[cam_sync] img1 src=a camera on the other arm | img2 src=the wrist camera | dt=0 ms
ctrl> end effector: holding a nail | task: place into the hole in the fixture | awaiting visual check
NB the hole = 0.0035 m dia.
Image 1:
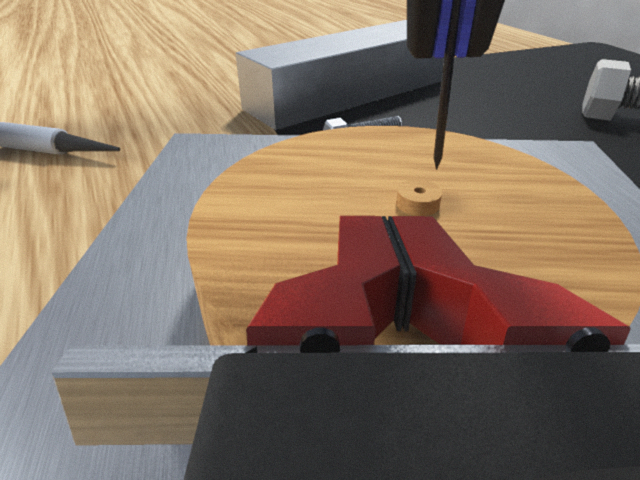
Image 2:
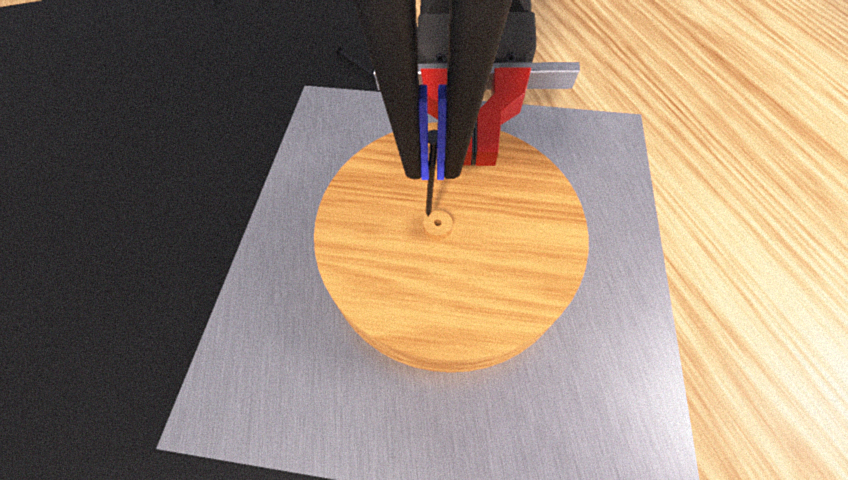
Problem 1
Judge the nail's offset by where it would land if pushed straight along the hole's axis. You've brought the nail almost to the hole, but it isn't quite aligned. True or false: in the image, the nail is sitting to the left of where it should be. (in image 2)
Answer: True

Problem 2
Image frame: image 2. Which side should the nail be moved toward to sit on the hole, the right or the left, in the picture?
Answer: right
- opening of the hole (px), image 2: (437, 222)
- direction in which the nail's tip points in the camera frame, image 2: [-0.03, 0.48, 0.88]
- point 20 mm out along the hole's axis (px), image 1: (429, 126)
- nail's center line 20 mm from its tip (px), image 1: (444, 102)
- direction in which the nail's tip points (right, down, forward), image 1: [0.06, 0.79, 0.61]
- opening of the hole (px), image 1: (419, 190)

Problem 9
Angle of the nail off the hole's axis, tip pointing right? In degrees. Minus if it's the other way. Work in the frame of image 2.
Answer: -3.0

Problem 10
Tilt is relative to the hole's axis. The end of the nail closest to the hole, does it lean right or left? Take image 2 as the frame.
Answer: It leans left.
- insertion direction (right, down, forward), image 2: [0.02, 0.48, 0.88]
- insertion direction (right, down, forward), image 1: [0.01, 0.80, 0.61]
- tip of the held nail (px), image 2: (428, 216)
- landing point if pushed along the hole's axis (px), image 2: (428, 224)
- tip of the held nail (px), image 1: (436, 169)
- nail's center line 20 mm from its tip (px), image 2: (430, 189)
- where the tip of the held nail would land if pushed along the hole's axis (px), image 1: (433, 188)
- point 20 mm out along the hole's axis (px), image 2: (438, 197)

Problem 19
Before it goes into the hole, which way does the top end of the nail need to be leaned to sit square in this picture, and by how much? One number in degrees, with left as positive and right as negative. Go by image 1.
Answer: -2.7°

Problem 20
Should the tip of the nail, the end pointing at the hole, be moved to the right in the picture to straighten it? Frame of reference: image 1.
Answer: No
